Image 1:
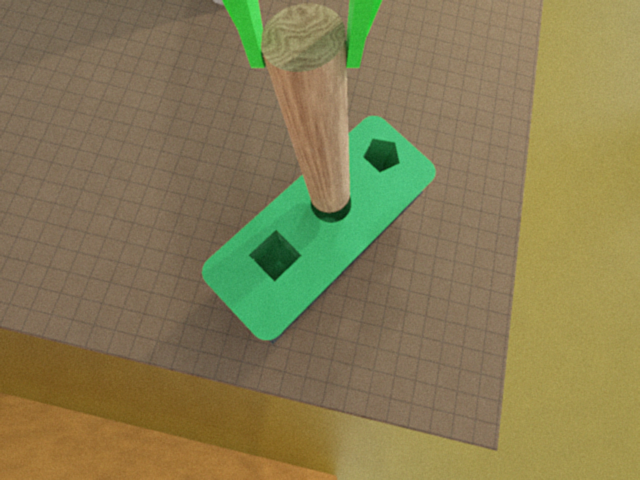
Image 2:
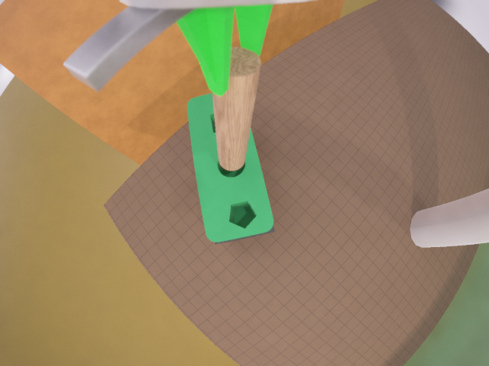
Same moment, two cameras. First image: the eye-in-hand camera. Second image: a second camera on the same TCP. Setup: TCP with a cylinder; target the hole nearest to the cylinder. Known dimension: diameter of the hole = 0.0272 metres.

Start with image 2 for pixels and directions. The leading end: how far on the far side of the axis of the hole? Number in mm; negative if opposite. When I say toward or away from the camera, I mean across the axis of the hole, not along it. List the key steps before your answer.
Image 2: leading end at [231, 158], hole at [231, 163]
Image 1: leading end at [329, 193], hole at [331, 202]
Let g be the gap along the axis, d the offset away from image 2's camera, and s the offset to the right in image 2
s ≈ 2.3 mm
In image 2 it looks 4.4 mm out along the axis: 0.35 g + 0.94 d - 0.02 s = 4.4
In image 1 it looks 5.1 mm out along the axis: 0.34 g - 0.87 d + 0.37 s = 5.1
Solving: g = 12.6 mm, d = 0.0 mm
=> 0.0
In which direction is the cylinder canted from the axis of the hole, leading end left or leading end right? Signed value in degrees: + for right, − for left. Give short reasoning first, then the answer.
Leading end at [231, 158]
50 mm back along its center line: [232, 127]
If it were straight, that would be at [223, 133]
The difference has a component of 11.2 px right
At about 1.44 px/mm, that's 11.2 / 1.44 = 7.8 mm
Its rear end leans asin(7.8 / 50) = 9° that way, so its leading end points left
=> -9
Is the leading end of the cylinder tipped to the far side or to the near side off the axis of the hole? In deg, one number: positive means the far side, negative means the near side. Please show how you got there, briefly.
Leading end at [231, 158]
50 mm back along its center line: [232, 127]
If it were straight, that would be at [223, 133]
The difference has a component of 2.8 px to the far side
At about 1.25 px/mm, that's 2.8 / 1.25 = 2.2 mm
Its rear end leans asin(2.2 / 50) = 3° that way, so its leading end points to the near side
=> -3
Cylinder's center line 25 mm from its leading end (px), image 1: [326, 174]
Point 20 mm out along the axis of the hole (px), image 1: [333, 191]
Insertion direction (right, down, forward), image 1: [-0.05, 0.21, 0.98]
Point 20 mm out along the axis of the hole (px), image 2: [228, 156]
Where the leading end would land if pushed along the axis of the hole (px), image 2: [233, 163]
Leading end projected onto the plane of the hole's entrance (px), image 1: [328, 200]
